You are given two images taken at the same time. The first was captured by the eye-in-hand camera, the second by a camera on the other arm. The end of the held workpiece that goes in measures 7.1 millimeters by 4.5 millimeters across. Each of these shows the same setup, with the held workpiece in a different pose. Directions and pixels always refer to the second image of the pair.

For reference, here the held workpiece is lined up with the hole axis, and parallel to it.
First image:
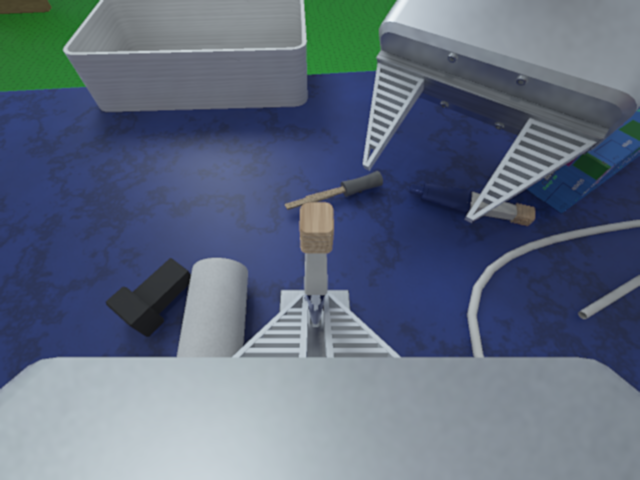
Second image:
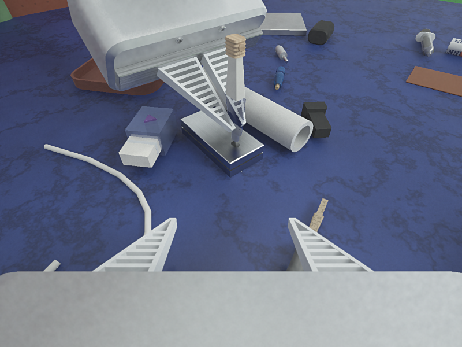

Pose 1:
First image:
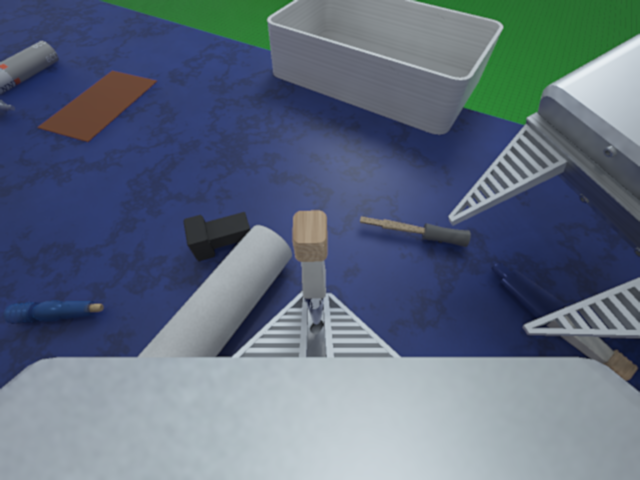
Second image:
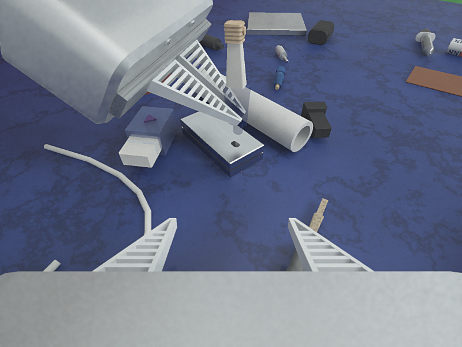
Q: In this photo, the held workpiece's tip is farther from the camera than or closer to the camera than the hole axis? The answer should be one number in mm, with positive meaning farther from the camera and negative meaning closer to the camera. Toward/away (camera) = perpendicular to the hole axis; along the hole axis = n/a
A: -0.5
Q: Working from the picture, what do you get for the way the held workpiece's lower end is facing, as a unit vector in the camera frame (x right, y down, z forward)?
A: [0.05, 0.73, 0.69]
